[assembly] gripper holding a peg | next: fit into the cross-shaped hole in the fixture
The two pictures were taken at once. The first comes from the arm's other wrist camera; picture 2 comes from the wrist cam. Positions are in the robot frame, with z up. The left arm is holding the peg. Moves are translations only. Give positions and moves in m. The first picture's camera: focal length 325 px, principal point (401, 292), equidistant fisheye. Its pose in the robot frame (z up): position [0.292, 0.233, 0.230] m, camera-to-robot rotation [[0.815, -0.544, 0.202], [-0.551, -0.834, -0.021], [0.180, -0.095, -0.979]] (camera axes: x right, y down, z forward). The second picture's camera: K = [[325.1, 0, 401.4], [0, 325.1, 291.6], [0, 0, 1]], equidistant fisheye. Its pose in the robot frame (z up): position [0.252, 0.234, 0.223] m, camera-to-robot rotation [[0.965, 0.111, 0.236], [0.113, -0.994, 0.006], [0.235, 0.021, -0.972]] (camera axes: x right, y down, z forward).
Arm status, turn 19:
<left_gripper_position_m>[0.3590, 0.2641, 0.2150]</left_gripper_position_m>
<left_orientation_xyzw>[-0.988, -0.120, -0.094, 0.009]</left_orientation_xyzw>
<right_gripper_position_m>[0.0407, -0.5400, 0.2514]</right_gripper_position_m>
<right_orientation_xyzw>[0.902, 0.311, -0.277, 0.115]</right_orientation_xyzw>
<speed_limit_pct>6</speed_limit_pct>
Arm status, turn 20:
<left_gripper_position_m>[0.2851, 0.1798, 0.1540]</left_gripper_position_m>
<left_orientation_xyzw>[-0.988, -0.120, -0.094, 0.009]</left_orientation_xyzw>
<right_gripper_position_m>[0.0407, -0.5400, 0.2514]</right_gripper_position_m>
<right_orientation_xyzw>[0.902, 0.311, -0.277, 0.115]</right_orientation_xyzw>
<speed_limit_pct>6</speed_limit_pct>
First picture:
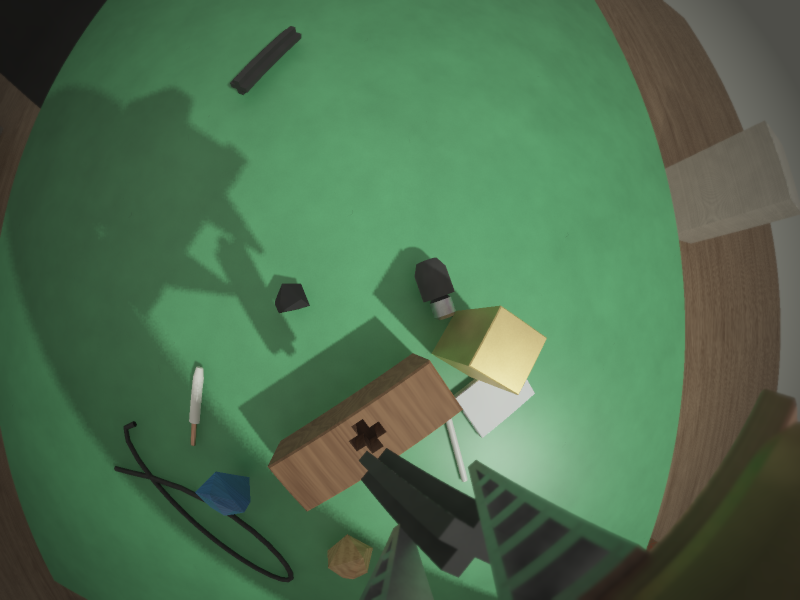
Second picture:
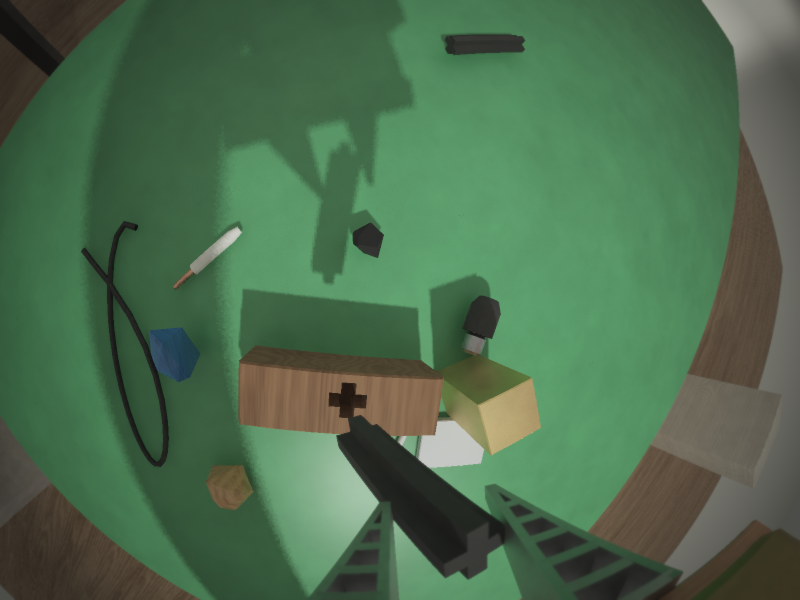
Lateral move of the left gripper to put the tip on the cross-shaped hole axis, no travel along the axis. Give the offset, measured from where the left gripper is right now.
[-0.0011, 0.0009, 0.0000]
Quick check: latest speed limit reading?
6%
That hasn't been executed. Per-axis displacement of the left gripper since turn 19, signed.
[-0.0739, -0.0843, -0.0610]
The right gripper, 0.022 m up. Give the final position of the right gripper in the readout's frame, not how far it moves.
[0.0407, -0.5400, 0.2734]
